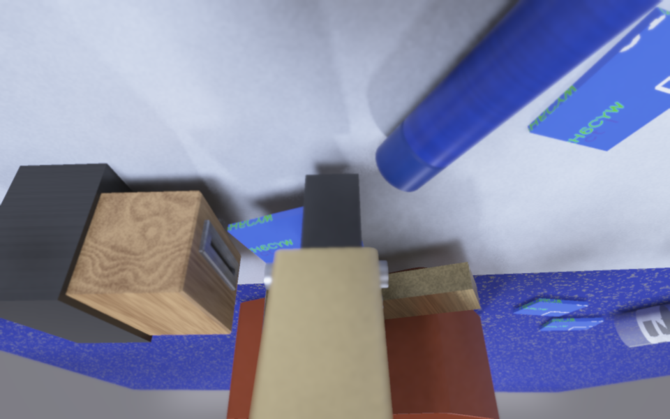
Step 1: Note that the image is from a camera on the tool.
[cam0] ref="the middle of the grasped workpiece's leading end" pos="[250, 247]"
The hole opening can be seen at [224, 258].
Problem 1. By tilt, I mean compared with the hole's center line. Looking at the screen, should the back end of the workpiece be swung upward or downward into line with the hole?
downward

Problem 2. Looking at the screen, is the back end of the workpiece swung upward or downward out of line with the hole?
upward

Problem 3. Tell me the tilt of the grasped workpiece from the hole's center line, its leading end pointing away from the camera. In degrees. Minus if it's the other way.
15.7

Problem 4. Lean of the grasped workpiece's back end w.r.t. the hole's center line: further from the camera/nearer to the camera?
nearer

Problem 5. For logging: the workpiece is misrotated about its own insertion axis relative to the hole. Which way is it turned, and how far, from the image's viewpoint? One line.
clockwise 3.7 degrees

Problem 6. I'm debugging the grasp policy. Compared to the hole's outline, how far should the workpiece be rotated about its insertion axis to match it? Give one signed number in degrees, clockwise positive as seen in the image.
-3.7°
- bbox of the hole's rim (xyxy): [210, 236, 235, 276]
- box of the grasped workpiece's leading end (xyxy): [226, 224, 269, 266]
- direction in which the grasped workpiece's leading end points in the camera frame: [-0.93, 0.22, 0.28]
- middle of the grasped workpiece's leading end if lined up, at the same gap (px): [248, 257]
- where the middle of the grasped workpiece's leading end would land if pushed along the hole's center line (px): [225, 247]
